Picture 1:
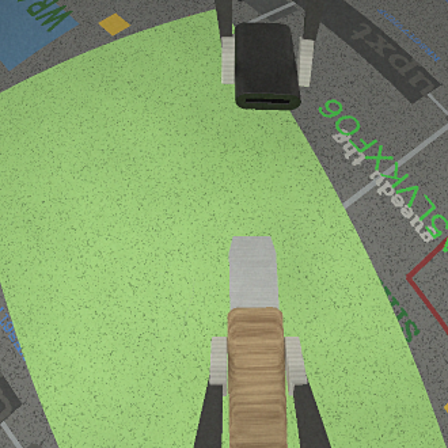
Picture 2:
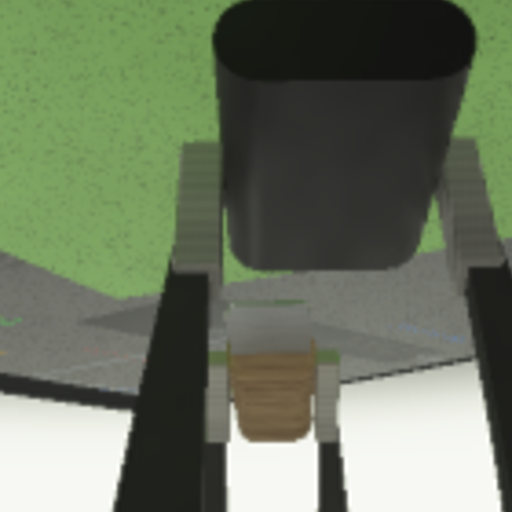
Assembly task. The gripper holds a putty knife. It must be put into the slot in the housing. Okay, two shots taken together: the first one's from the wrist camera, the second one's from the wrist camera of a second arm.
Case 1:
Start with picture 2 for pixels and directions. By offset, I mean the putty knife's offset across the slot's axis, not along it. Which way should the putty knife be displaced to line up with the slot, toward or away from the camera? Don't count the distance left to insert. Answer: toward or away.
toward
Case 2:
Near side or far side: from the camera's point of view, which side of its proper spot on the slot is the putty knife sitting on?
Far side
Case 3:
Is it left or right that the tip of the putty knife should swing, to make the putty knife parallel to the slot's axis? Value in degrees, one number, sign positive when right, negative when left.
1
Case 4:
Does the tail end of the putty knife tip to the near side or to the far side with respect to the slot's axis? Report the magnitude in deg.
0°
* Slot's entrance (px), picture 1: (267, 101)
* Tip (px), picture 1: (251, 236)
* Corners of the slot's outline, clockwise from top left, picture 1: (246, 98), (289, 100), (289, 103), (245, 102)
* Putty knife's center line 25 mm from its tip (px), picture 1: (253, 290)
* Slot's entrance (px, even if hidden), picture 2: (322, 240)
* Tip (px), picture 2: (268, 302)
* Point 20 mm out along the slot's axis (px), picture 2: (318, 284)
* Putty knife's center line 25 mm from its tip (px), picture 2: (270, 338)
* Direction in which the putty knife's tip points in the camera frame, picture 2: [-0.04, -0.51, -0.86]
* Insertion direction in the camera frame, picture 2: [-0.02, -0.50, -0.87]
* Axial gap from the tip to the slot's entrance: 67.5 mm
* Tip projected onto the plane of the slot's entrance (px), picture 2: (268, 165)
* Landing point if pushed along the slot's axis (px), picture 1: (248, 119)
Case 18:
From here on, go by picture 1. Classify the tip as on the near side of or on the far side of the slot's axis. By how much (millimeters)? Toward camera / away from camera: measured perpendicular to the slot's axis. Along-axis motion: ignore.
Far side, 13.3 mm
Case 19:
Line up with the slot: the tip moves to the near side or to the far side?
Near side
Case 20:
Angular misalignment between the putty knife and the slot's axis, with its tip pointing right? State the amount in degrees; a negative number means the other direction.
-1
